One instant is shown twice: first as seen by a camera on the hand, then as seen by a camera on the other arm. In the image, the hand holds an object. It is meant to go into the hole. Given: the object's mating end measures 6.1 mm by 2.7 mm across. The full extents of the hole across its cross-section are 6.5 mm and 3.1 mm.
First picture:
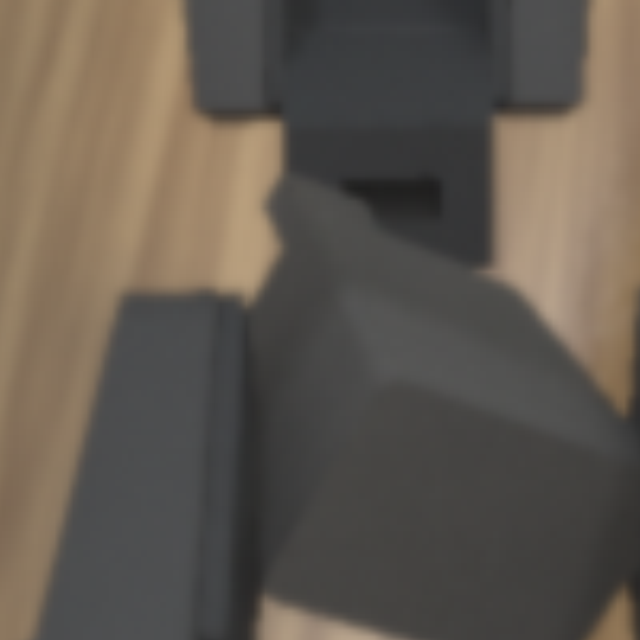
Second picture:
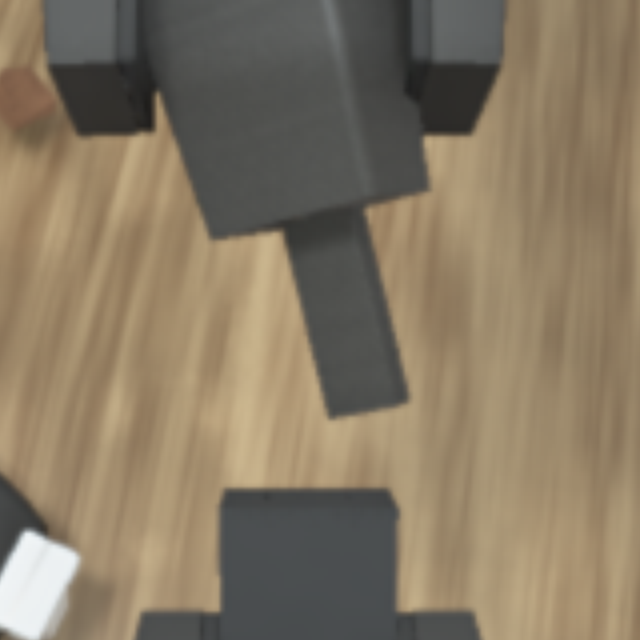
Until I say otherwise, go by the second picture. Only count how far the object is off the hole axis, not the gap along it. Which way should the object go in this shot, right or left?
It should go left.
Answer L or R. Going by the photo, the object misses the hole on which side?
R
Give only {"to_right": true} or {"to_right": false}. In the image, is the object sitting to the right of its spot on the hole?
{"to_right": true}
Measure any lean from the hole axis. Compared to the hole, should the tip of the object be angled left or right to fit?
Left.
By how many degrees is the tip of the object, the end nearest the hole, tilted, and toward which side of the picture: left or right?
14° to the right
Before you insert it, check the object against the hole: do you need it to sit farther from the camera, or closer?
Farther
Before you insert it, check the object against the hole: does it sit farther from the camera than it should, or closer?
Closer
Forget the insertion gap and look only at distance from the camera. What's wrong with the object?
Too close to the camera.
